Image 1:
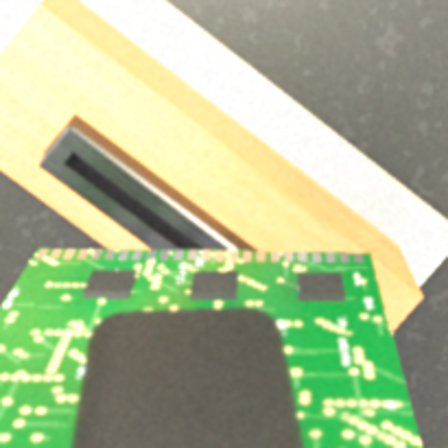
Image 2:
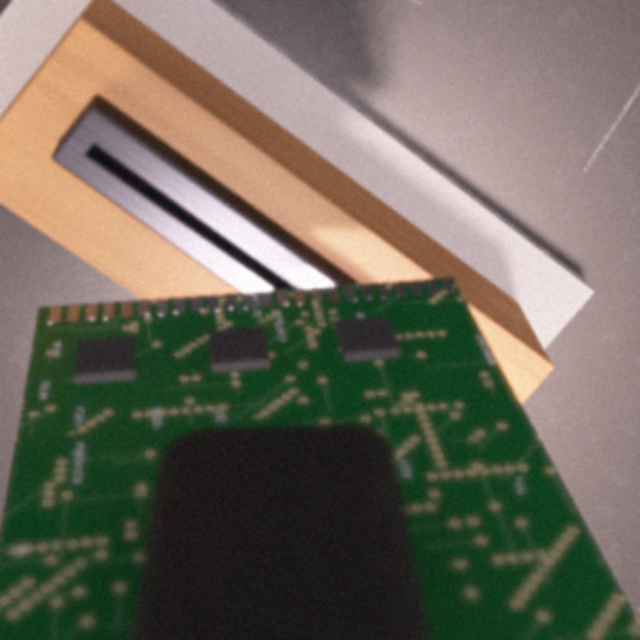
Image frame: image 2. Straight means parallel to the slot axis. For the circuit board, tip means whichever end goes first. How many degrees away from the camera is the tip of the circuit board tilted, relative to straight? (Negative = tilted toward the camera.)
-3°
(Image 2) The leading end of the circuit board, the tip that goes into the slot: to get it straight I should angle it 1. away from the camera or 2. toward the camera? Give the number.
1
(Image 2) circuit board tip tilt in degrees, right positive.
-4
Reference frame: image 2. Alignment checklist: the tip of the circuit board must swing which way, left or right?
right
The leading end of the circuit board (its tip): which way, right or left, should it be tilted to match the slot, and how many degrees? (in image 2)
Right, 4°
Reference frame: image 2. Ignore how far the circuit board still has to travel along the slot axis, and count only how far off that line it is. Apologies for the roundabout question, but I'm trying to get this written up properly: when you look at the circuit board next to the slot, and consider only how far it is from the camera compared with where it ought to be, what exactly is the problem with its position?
It's too far from the camera
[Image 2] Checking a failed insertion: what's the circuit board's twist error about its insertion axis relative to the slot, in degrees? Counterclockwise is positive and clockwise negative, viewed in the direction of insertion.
39°
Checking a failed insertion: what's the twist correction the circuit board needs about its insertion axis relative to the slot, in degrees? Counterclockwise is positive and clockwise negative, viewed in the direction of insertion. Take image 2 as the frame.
-39°
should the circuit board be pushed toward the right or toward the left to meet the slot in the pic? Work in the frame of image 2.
toward the right
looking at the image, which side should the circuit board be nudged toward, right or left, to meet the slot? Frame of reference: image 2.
right
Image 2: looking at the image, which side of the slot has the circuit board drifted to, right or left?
left
